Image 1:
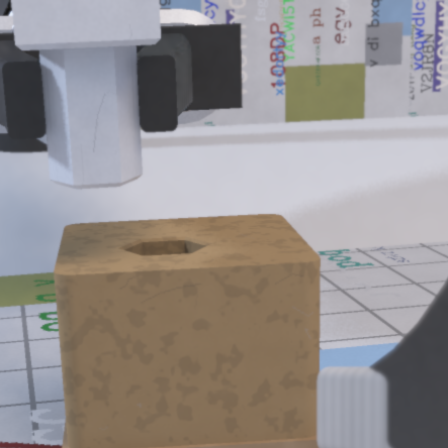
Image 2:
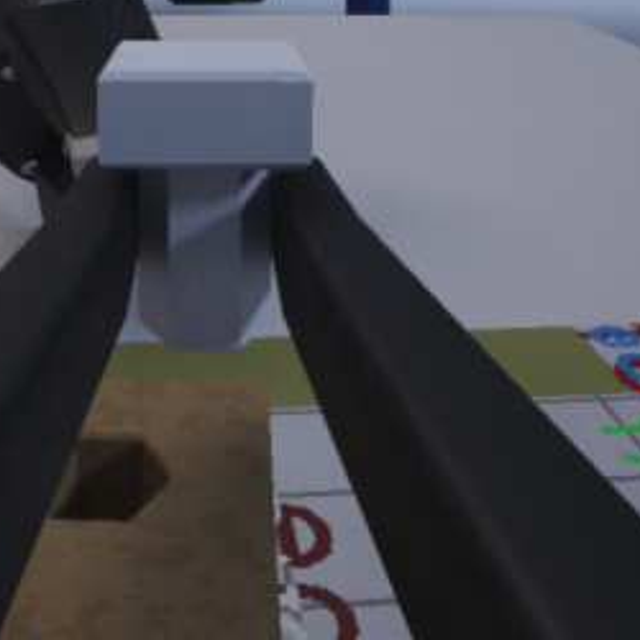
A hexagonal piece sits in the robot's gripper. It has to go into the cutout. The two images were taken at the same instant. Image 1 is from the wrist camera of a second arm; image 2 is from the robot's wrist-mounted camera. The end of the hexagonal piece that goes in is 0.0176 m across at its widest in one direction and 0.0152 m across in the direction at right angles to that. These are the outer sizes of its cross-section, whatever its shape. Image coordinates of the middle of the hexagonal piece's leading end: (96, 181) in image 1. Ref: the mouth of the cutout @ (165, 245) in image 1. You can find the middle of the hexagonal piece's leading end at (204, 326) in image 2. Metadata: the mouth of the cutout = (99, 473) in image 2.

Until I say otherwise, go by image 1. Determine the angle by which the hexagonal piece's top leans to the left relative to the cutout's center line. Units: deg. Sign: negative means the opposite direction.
0
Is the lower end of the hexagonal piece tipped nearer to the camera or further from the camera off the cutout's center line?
Further
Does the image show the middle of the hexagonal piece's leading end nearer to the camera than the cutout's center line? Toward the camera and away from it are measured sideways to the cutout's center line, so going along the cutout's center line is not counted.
Yes
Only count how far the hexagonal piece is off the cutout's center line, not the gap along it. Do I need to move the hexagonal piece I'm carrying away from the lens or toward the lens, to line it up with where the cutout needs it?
I need to move it away from the lens.
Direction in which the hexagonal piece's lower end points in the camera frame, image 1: [0.04, 0.93, 0.36]
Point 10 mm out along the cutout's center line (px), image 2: (98, 400)
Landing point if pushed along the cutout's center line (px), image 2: (204, 430)
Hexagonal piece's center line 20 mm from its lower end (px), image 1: (89, 72)
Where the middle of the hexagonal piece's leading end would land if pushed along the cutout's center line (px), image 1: (101, 259)
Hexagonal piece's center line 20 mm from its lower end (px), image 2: (204, 181)
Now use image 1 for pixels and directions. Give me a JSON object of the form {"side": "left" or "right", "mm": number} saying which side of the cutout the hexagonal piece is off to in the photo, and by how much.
{"side": "left", "mm": 12.8}
